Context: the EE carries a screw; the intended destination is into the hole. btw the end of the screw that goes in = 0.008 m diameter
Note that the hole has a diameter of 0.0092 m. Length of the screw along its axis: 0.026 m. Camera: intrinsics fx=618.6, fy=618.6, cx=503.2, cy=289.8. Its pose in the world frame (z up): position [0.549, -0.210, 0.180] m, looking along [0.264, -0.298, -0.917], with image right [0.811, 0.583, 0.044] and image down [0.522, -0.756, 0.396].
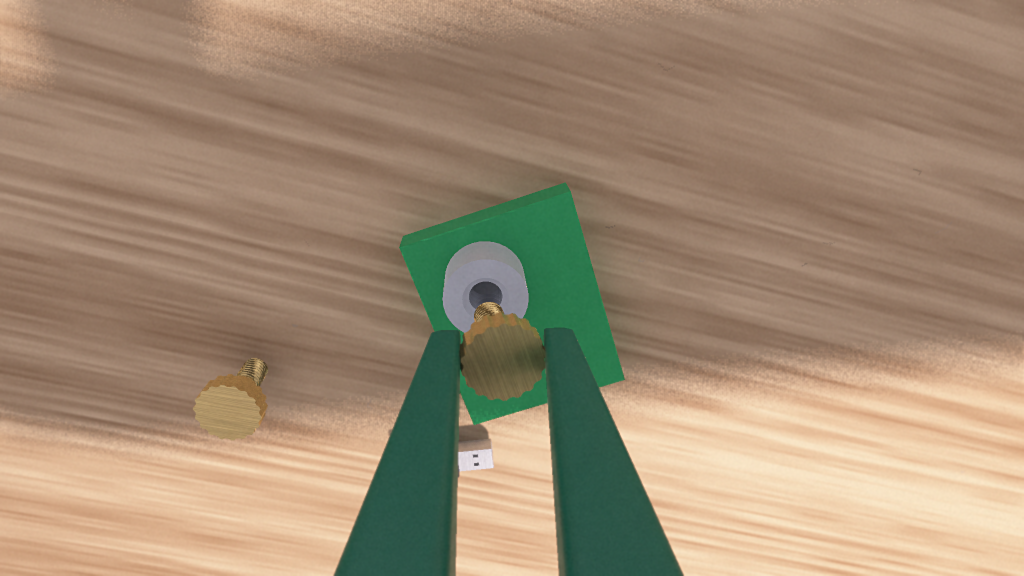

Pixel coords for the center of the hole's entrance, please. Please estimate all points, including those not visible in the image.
(485,299)

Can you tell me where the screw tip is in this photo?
(488,315)

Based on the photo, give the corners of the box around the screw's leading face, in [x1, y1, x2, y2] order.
[473, 301, 503, 328]

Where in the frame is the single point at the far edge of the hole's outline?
(486,314)

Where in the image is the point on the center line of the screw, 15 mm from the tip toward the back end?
(497,341)

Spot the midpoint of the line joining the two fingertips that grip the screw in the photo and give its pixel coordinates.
(502,334)

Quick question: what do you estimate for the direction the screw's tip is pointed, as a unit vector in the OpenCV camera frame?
[-0.16, -0.37, 0.92]

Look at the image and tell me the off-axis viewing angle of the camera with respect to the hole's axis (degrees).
24

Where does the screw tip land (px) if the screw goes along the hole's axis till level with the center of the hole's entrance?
(487,299)

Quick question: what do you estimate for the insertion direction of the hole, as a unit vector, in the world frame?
[0.00, 0.00, -1.00]

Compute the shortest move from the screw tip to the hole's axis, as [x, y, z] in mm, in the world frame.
[-0.4, -0.3, 0.0]

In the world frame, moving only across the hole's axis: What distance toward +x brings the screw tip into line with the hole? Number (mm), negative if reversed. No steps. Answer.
-0.4

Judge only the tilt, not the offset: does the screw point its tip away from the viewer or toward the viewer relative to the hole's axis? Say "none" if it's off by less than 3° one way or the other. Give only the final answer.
none

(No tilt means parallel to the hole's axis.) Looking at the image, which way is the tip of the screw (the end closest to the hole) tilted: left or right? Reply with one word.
left

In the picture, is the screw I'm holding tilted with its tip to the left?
Yes

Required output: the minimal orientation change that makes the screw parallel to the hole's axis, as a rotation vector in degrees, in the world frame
[5, -5, 0]
